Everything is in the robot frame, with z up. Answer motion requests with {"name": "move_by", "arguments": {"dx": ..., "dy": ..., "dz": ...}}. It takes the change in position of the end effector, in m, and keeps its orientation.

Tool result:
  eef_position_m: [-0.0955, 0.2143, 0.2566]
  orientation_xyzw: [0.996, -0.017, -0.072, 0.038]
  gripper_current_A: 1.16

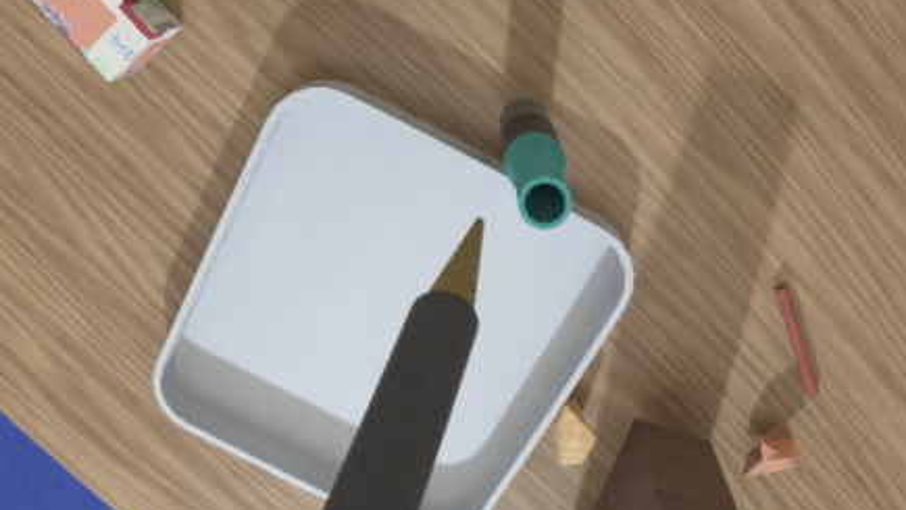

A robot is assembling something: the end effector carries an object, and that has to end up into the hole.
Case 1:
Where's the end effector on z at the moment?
0.2566 m
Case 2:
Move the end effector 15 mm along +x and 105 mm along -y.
{"name": "move_by", "arguments": {"dx": 0.0150, "dy": -0.1050, "dz": 0.0000}}
